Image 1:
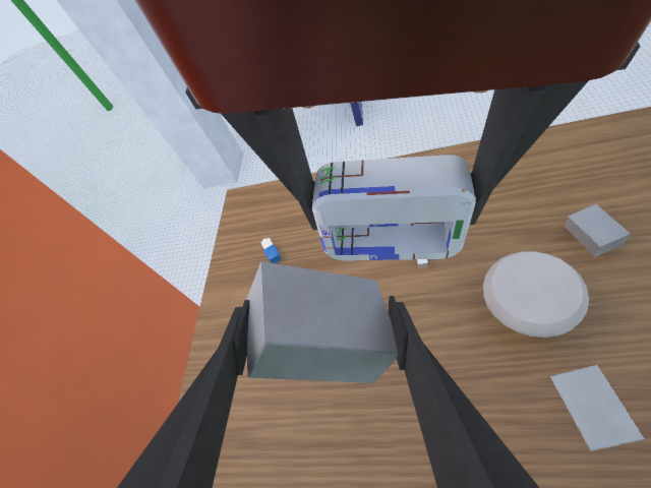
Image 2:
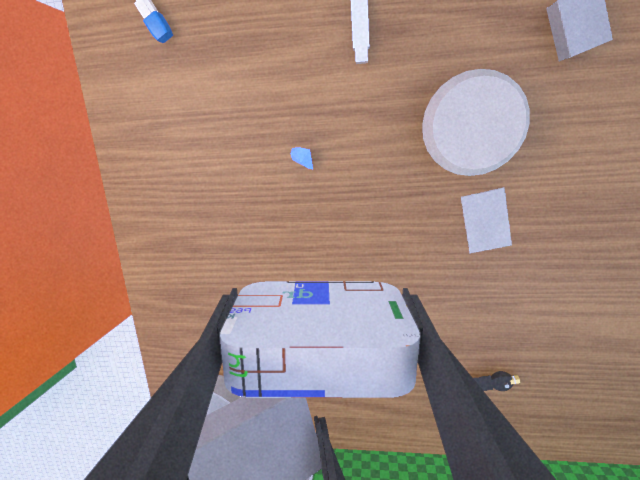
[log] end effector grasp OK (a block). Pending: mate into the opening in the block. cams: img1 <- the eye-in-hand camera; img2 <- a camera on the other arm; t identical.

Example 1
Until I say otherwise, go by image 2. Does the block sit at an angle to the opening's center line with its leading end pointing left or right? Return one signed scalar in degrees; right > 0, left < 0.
-13

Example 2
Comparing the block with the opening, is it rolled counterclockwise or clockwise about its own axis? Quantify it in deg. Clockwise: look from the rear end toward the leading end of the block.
clockwise, 32°

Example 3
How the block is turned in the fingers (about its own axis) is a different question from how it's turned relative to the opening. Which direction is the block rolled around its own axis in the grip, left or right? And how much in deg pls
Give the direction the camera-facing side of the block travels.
right, 22°

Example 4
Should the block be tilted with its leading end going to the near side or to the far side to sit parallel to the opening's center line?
near side

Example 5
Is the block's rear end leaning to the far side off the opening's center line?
no

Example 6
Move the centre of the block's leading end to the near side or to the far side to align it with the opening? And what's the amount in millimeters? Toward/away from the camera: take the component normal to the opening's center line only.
far side, 1 mm
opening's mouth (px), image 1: [389, 239]
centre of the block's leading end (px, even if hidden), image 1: [312, 287]
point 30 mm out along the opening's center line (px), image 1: [392, 317]
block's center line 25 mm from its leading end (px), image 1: [324, 354]
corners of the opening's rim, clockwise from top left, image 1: [328, 225], [454, 221], [447, 253], [335, 255]
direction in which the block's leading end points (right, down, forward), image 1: [-0.16, -0.67, 0.73]
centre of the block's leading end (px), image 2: [239, 409]
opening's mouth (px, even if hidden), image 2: [318, 346]
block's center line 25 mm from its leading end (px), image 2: [260, 478]
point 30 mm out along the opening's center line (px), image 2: [318, 421]
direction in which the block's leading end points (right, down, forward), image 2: [-0.26, -0.96, -0.09]
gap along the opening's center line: 21 mm
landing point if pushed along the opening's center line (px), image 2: [235, 354]
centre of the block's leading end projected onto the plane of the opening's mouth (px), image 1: [317, 235]
